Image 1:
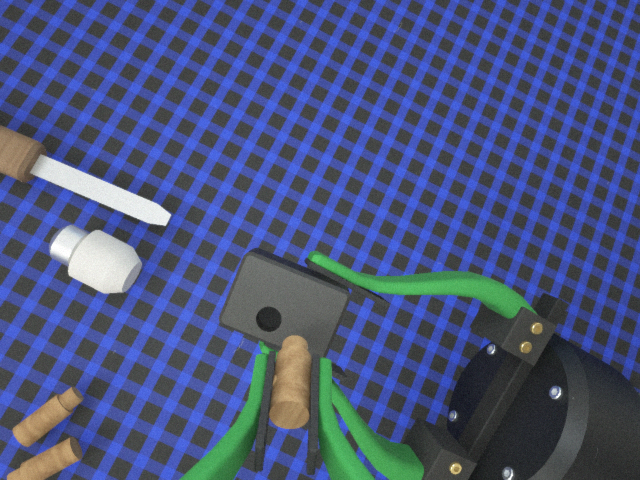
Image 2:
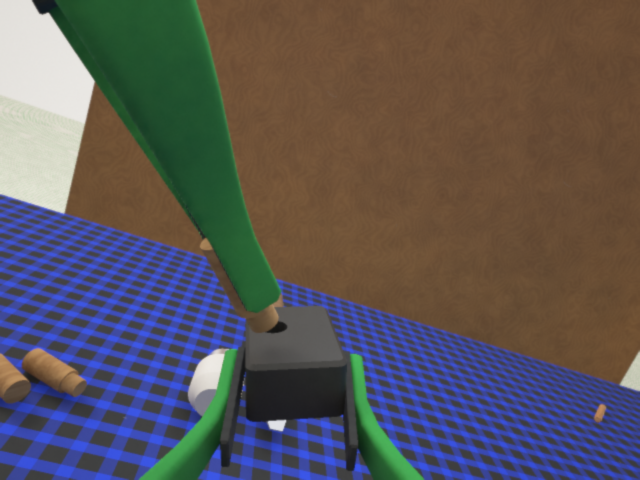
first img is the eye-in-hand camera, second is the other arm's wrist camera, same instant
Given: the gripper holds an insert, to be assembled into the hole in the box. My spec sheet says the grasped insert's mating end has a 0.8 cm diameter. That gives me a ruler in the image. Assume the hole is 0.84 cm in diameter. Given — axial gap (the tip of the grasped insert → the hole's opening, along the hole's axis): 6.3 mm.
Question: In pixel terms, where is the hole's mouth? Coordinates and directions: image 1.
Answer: (268, 319)

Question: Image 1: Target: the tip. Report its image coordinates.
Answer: (295, 344)

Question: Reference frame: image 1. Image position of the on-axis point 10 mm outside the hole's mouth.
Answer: (265, 326)

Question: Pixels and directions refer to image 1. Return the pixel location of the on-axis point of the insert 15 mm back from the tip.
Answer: (292, 379)

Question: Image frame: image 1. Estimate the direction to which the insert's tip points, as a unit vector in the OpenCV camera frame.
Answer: [0.01, -0.49, 0.87]

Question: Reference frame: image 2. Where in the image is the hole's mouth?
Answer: (273, 326)

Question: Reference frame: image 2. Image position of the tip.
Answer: (265, 323)

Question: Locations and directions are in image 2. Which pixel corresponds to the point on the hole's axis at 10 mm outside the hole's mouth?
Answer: (273, 295)

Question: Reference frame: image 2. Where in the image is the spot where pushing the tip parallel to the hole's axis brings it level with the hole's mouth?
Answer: (265, 344)

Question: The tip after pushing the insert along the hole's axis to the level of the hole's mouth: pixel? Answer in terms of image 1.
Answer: (296, 339)

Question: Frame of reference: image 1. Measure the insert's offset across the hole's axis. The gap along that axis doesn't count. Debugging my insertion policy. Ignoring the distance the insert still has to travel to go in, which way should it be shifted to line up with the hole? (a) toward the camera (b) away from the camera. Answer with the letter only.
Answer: a

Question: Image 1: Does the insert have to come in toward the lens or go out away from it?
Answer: in

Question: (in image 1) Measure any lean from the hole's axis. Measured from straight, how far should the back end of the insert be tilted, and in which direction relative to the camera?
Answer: 24°, toward the camera

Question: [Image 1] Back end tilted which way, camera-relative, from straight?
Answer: Away from the camera.

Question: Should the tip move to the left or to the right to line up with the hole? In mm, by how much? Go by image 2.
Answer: 2.3 mm right

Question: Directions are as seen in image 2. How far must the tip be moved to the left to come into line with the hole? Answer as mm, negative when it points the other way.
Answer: -2.3
